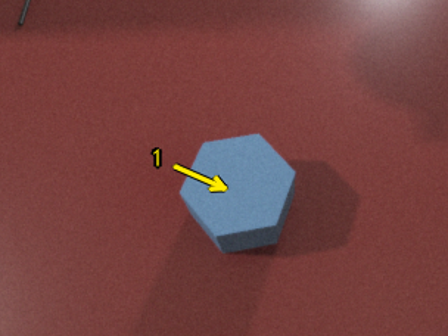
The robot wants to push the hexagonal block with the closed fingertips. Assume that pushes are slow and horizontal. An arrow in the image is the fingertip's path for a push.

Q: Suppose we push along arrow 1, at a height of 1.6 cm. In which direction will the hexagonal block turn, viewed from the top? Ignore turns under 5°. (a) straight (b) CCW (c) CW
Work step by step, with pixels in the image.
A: The push goes from (175, 166) to (224, 188).
In the image, it goes mostly right.
The center of mass is at (240, 194).
The push's line passes through the center of mass.
Pushing right, through the center of mass, slides it with almost no turn.
Answer: a
